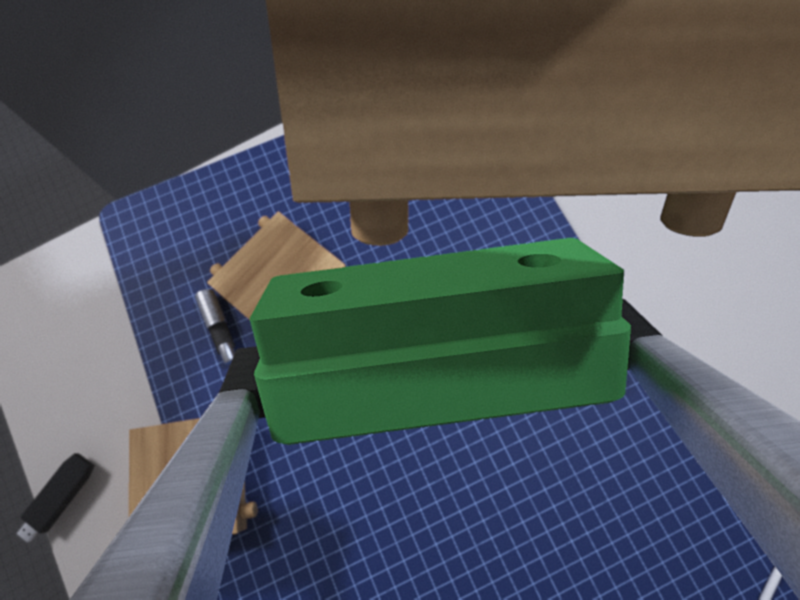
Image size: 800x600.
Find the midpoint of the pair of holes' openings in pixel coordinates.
x=430, y=274
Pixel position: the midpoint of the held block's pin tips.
x=535, y=231
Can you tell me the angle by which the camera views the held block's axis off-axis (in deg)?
66
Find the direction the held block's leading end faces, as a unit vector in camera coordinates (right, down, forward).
[0.01, 0.83, 0.55]
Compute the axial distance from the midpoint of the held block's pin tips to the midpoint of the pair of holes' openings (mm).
12
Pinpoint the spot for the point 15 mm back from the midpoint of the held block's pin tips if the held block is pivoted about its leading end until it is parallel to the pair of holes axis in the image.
x=535, y=98
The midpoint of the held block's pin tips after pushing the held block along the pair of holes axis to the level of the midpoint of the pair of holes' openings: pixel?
x=535, y=317
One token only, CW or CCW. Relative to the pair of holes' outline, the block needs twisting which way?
CCW
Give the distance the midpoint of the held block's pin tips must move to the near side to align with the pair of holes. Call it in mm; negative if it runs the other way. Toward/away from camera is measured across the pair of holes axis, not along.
-19
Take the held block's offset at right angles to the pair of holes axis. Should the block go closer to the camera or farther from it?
Farther
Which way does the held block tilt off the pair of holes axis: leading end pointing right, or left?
left
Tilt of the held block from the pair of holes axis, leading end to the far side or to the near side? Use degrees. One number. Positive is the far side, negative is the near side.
+9
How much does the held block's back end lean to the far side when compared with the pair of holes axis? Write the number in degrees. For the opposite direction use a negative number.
-9
